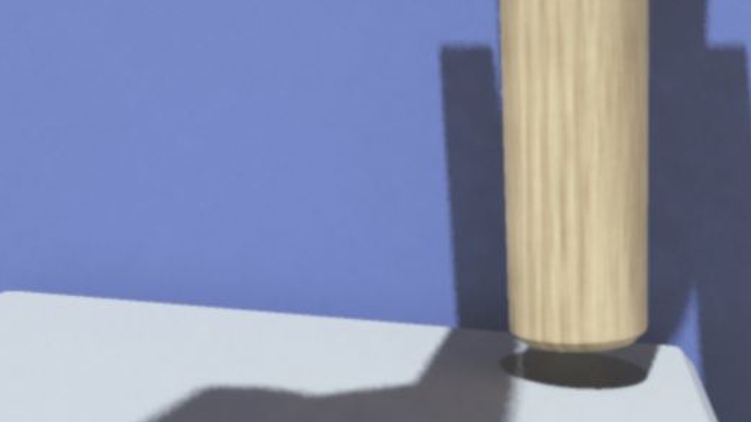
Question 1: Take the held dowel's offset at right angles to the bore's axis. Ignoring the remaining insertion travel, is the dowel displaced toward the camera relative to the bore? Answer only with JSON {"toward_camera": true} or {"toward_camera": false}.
{"toward_camera": true}

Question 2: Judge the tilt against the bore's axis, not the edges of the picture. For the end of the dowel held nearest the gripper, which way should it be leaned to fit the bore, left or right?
right

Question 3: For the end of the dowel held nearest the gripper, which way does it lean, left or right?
left

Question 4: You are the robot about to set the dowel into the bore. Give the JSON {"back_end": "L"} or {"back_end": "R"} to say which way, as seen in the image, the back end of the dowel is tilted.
{"back_end": "L"}
